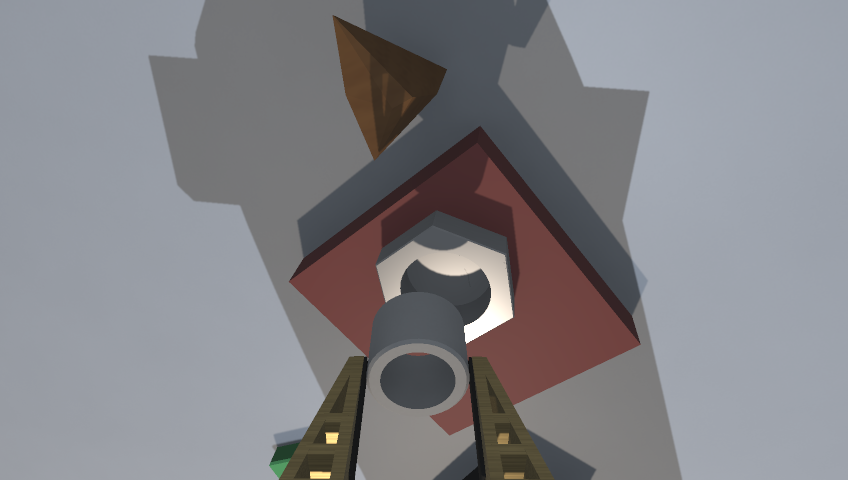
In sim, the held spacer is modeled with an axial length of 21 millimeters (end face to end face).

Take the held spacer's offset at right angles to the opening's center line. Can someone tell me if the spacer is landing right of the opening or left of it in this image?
It's landing left of it.
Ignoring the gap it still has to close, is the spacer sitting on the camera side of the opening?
Yes
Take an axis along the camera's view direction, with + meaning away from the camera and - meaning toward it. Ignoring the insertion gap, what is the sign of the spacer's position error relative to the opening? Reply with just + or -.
-
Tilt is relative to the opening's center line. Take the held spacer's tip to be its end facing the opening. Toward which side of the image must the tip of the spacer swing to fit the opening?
Right
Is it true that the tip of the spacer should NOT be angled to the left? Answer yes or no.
yes
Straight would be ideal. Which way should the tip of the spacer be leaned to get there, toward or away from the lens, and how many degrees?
Toward the lens, 2°
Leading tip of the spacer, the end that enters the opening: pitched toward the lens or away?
Away
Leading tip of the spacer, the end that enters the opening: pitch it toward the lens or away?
Toward the lens
